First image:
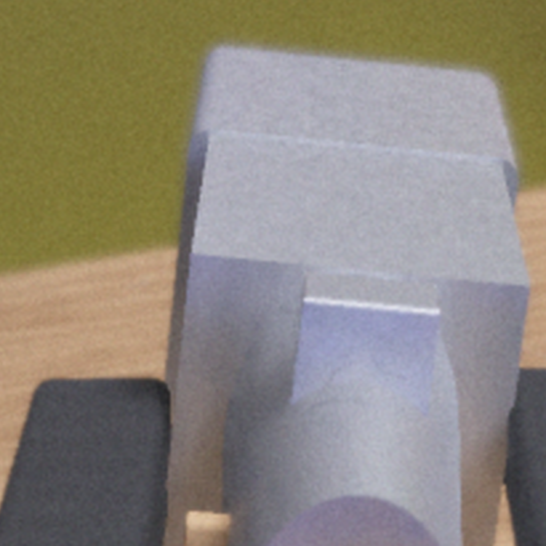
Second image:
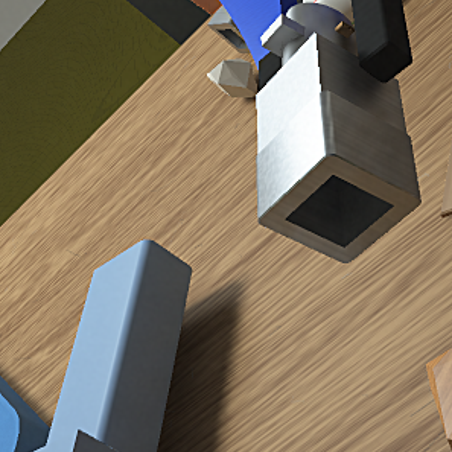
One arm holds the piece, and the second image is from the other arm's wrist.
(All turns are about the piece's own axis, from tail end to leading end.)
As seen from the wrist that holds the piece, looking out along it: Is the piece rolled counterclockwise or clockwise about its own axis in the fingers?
Clockwise
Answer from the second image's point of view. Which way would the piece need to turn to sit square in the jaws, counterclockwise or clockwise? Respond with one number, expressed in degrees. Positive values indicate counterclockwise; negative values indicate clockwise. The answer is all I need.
-7
